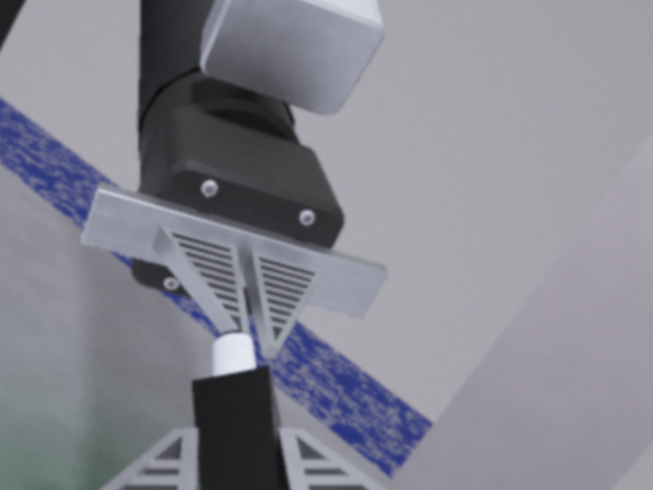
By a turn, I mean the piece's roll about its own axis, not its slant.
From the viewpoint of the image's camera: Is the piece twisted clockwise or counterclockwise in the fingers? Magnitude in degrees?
12° counterclockwise
